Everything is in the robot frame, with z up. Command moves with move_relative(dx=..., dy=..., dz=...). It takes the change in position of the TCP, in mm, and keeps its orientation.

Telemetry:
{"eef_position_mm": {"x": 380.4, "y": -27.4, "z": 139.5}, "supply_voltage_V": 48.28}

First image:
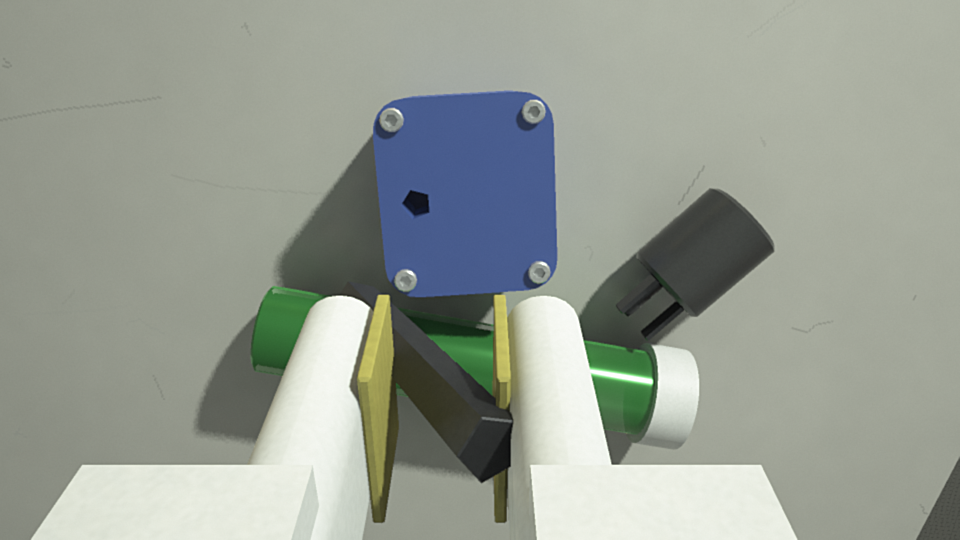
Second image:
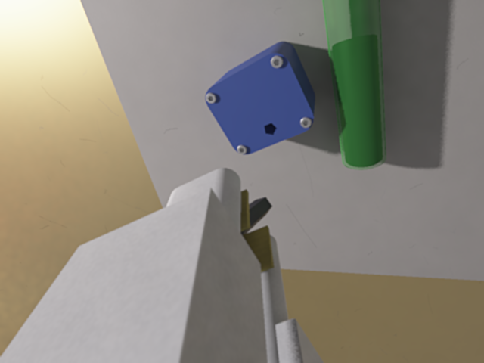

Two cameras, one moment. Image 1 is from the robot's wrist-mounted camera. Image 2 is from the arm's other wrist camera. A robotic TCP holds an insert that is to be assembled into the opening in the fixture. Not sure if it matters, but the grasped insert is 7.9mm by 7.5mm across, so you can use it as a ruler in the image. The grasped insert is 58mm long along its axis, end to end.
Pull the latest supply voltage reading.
48.28 V

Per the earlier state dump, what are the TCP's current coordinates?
{"x": 380.4, "y": -27.4, "z": 139.5}

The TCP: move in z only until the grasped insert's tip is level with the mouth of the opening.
move_relative(dx=0.0, dy=0.0, dz=-71.1)

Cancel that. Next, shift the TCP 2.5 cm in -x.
move_relative(dx=-25.0, dy=0.0, dz=0.0)
